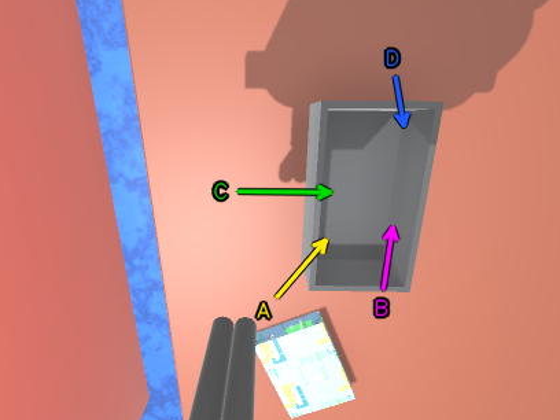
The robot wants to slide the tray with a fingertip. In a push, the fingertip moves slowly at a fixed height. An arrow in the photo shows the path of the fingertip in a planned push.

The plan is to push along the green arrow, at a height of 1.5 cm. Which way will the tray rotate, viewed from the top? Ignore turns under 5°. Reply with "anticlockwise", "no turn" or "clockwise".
no turn
